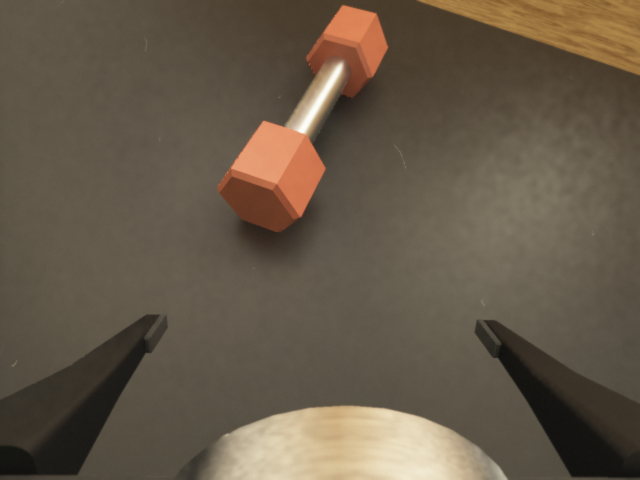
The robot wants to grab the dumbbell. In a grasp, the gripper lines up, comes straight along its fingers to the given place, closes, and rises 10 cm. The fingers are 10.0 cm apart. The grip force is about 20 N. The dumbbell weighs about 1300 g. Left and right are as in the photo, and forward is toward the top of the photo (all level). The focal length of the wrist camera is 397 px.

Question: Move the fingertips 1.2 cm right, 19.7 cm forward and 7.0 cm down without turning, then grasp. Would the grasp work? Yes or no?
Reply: No

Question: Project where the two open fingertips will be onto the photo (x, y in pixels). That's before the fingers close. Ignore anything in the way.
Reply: [265, 95] and [401, 100]

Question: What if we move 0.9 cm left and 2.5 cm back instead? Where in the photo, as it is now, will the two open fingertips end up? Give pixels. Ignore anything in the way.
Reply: [119, 403] and [463, 406]

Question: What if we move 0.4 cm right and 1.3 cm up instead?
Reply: [169, 305] and [503, 311]

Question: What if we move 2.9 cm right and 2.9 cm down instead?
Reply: [265, 347] and [519, 351]

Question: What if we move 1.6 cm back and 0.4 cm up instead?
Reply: [152, 368] and [491, 372]

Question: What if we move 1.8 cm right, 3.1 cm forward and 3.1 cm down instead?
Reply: [245, 277] and [475, 282]

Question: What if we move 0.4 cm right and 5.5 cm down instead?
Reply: [212, 364] and [437, 367]

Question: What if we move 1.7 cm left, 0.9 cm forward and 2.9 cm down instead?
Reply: [149, 324] and [401, 328]

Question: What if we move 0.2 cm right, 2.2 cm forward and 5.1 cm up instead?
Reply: [131, 159] and [541, 171]
